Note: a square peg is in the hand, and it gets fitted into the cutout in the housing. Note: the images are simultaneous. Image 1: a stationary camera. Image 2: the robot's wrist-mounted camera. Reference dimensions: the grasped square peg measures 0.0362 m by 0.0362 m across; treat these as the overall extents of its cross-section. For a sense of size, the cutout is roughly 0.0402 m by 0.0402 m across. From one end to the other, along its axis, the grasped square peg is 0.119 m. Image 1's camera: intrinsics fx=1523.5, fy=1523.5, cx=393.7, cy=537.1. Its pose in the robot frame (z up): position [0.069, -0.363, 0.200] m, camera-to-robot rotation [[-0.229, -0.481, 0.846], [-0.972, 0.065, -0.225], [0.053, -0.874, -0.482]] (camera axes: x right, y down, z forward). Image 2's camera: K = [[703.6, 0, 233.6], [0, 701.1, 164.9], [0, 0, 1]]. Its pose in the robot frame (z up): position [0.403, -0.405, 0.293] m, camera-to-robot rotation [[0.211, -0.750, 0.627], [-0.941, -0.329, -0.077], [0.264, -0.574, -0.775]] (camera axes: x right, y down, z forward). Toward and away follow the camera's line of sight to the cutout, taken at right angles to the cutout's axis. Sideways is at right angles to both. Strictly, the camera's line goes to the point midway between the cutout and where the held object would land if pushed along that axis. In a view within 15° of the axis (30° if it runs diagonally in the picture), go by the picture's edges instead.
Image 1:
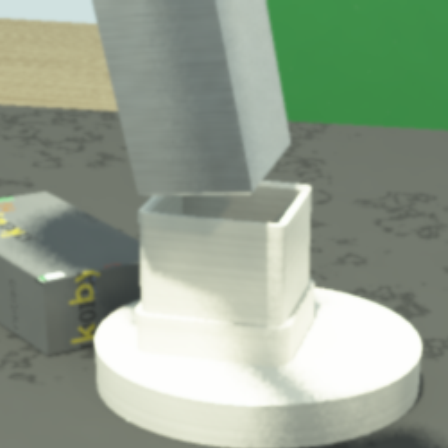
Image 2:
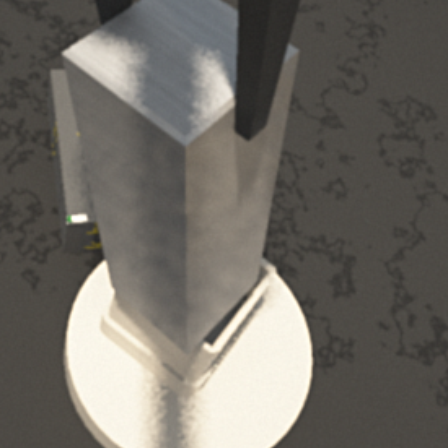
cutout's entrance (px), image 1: [227, 198]
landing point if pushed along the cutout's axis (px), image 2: [177, 300]
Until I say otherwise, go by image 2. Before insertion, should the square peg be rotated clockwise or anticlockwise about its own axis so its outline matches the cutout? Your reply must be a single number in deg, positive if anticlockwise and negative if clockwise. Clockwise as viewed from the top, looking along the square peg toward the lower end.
7
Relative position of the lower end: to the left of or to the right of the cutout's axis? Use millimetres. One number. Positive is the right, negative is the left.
-3.1
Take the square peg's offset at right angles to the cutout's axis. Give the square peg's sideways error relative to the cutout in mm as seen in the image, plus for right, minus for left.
-3.1 mm
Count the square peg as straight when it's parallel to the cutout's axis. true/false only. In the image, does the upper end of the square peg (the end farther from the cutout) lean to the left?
true
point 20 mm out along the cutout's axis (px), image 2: [212, 248]
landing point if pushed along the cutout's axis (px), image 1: [216, 211]
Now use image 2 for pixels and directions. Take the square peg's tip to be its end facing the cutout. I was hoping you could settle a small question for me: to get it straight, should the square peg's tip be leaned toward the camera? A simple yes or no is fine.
Yes
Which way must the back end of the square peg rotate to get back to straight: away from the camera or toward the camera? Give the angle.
Away from the camera, 6°
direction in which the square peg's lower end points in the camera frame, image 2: [-0.05, 0.57, 0.82]
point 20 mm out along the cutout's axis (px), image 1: [227, 134]
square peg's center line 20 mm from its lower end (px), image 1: [203, 107]
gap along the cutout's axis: 12.2 mm
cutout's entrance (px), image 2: [200, 273]
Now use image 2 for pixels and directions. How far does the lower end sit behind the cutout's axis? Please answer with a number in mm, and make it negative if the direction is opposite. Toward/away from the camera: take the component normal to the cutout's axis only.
-14.2
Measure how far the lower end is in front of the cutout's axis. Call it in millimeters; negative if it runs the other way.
14.2
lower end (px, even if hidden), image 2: [184, 285]
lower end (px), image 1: [216, 171]
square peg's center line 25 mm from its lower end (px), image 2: [184, 252]
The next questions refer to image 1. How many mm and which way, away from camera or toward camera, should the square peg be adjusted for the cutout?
14.1 mm away from the camera.
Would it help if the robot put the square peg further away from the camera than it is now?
Yes
